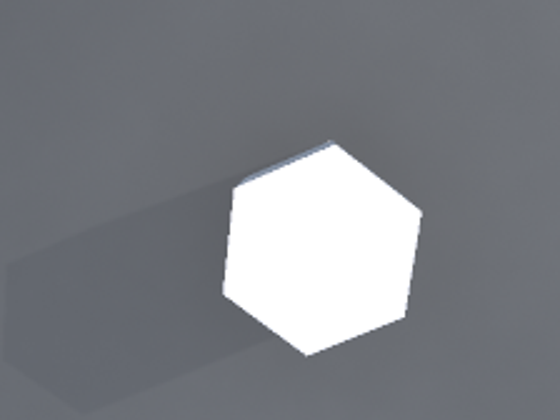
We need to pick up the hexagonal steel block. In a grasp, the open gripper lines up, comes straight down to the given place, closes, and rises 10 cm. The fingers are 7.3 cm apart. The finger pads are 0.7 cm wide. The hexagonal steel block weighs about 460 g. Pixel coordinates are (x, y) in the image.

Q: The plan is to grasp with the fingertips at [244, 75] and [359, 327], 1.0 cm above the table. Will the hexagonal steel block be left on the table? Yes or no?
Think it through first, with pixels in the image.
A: Way in: clear.
The fingers overlap it by 2.4 cm from their tips.
Width at the pads: 4.4 cm
Once gripped, the pads press on it head-on.
Weight: about 460 g
Center of mass: [319, 243], 0.0 cm horizontally from the middle of where it's gripped
The pads can hold that.
Answer: No
